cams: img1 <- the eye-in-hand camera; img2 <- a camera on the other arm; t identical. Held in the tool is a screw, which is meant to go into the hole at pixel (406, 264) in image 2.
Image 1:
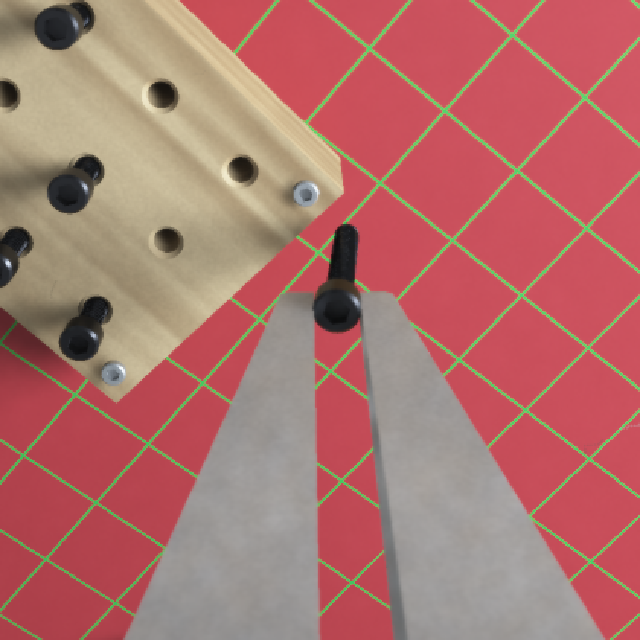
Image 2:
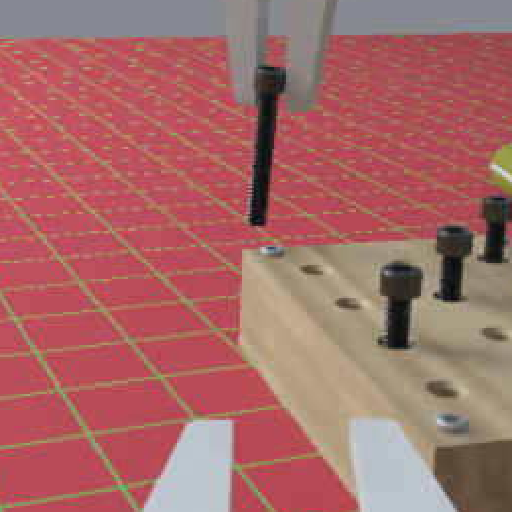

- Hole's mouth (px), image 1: (166, 242)
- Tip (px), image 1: (346, 234)
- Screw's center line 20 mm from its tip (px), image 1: (341, 271)
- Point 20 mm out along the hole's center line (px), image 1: (149, 284)
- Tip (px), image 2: (256, 224)
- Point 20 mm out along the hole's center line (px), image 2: (413, 178)
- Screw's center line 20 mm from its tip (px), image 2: (264, 142)
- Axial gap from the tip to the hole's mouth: 4.2 mm
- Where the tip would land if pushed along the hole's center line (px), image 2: (255, 240)
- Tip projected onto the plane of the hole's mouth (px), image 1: (345, 226)
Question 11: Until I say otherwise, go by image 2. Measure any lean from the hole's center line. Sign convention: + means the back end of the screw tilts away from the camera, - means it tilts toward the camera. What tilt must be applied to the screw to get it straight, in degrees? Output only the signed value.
+5
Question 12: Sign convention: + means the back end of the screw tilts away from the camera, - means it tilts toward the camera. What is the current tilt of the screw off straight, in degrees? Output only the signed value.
-5
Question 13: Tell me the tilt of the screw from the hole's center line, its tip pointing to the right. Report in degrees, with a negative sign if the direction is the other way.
-3
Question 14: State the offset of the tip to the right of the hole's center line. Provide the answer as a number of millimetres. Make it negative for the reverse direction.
-35.2
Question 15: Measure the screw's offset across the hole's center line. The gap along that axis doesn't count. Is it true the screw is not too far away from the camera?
No
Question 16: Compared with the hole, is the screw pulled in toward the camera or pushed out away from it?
Pushed out
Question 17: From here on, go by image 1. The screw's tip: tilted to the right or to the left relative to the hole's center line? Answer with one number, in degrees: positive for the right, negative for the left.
5
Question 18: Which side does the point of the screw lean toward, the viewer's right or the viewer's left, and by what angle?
The viewer's right, 5°
